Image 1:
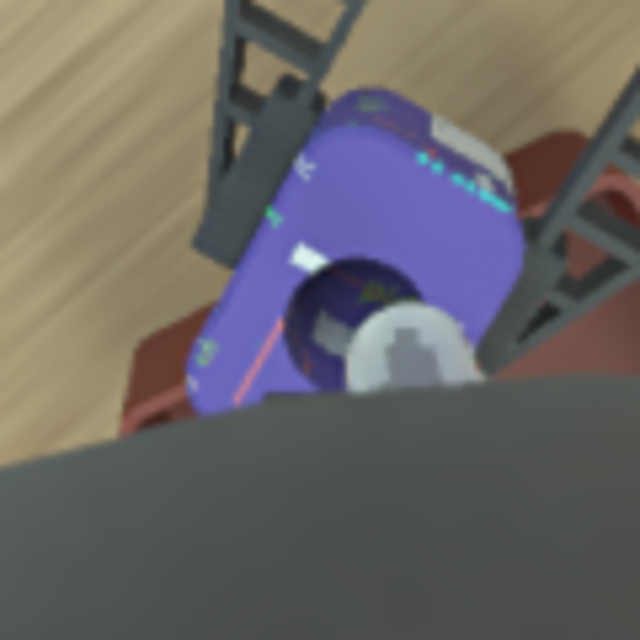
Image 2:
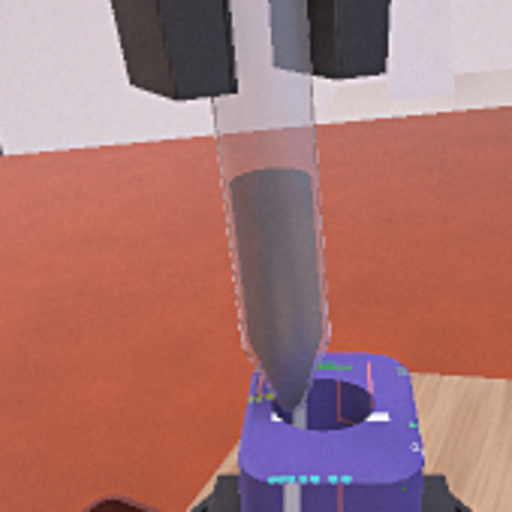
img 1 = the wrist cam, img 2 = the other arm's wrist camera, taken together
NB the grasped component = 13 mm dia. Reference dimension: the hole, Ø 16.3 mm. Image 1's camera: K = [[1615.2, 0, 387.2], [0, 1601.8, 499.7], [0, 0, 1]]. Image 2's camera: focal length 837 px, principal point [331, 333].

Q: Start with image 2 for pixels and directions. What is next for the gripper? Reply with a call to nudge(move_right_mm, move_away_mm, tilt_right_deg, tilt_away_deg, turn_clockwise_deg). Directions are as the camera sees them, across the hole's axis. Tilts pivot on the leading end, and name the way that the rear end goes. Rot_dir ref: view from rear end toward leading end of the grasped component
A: nudge(4.8, 1.9, 4, 3, 0)
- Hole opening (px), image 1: [357, 329]
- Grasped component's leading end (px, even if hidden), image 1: [404, 337]
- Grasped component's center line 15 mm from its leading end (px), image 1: [412, 374]
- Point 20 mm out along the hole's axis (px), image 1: [346, 384]
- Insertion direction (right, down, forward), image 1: [0.04, -0.37, 0.93]
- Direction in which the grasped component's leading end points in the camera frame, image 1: [-0.04, -0.35, 0.94]
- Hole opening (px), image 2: [323, 403]
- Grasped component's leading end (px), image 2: [292, 406]
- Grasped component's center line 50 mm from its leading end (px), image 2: [260, 73]
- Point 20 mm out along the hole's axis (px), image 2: [323, 284]
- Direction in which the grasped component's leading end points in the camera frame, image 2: [0.06, 0.88, 0.47]
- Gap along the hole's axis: 0.6 mm
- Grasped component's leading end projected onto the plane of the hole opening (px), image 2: [292, 410]
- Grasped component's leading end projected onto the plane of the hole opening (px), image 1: [404, 335]
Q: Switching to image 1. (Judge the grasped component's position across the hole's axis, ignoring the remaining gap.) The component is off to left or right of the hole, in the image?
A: Right
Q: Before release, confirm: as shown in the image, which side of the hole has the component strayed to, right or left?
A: Right
